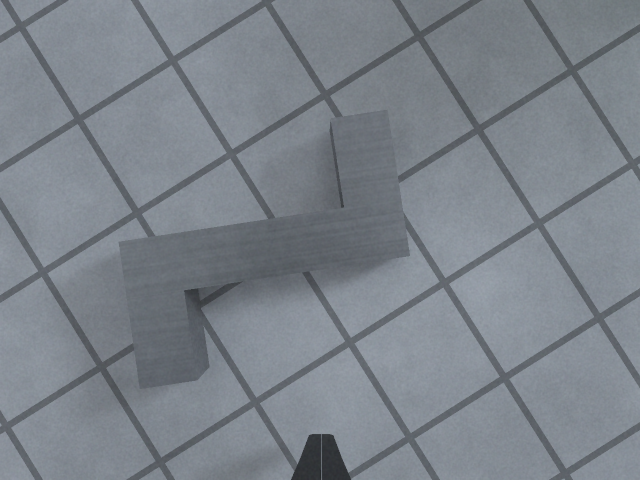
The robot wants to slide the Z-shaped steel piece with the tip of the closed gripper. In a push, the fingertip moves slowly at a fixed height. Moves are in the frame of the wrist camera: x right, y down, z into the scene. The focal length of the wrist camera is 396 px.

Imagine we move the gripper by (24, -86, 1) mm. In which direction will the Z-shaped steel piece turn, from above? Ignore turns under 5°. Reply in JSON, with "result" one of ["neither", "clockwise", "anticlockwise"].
{"result": "anticlockwise"}

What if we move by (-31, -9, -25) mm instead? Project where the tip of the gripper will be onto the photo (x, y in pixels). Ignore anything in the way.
(202, 453)
